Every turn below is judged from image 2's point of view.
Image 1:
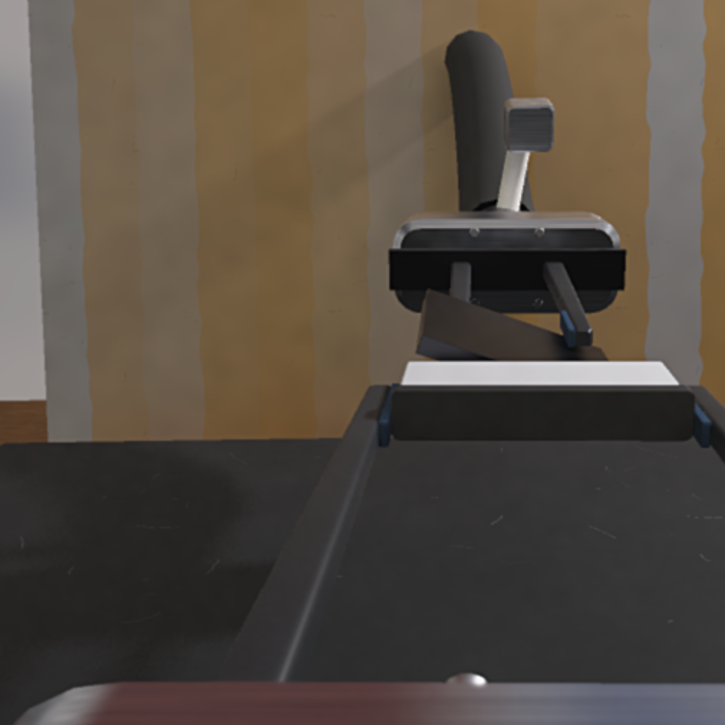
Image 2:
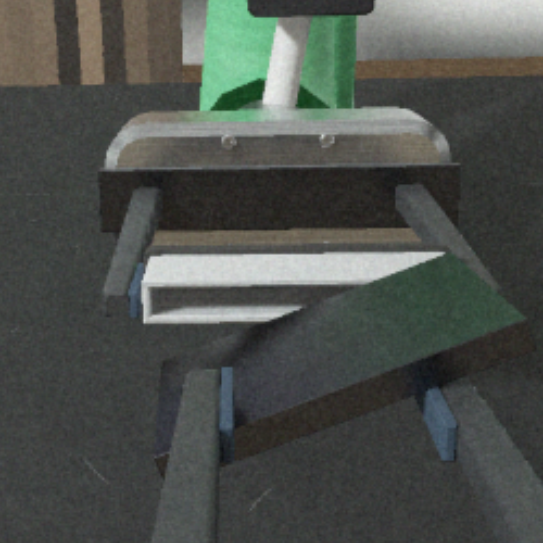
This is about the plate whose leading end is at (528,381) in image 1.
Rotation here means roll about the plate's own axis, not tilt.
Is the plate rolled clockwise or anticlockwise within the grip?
anticlockwise
